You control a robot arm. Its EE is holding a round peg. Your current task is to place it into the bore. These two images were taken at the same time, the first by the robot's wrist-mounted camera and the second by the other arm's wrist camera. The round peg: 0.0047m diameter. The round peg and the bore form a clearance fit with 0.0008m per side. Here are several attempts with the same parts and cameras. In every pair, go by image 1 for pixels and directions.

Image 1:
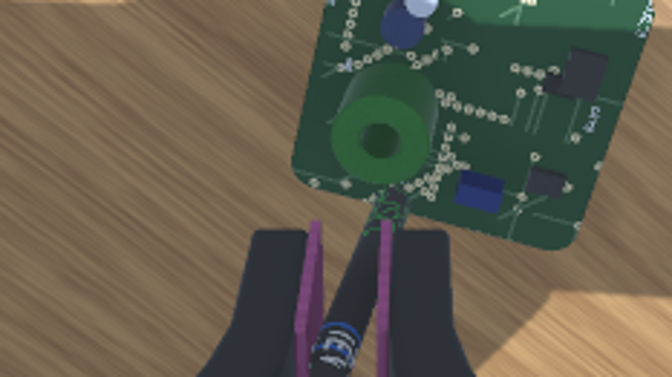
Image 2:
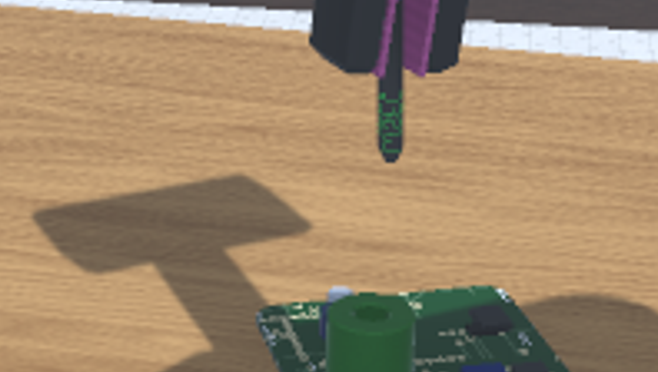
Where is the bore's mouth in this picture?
x=379, y=142

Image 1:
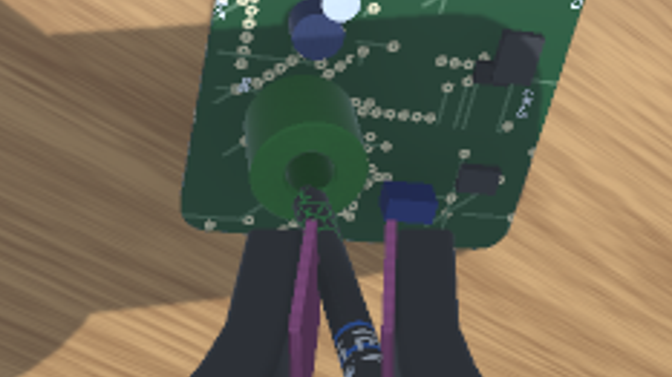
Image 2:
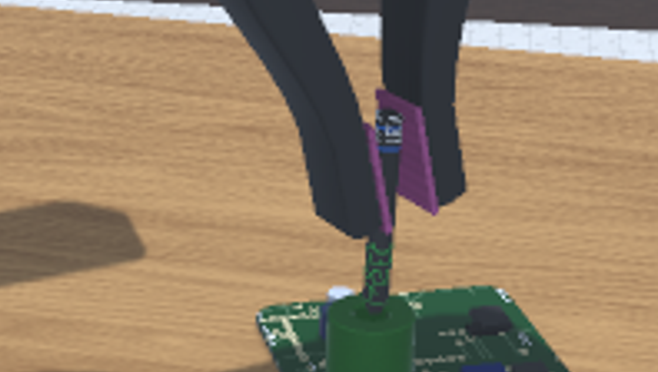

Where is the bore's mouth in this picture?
x=310, y=174

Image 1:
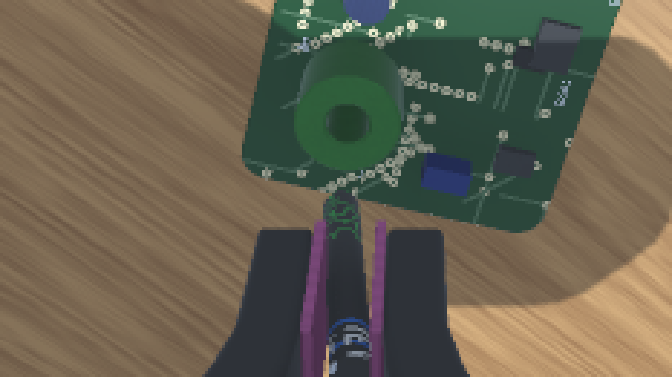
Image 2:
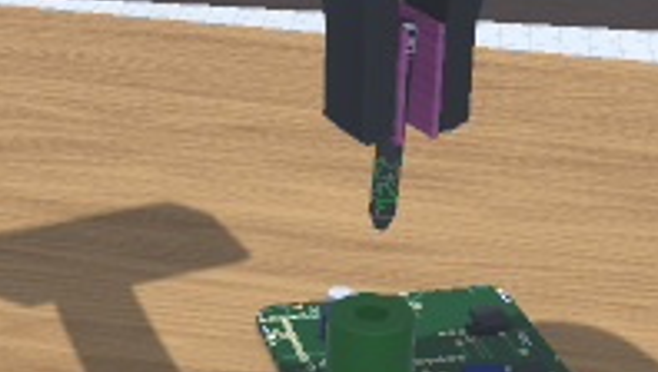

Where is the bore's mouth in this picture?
x=347, y=125
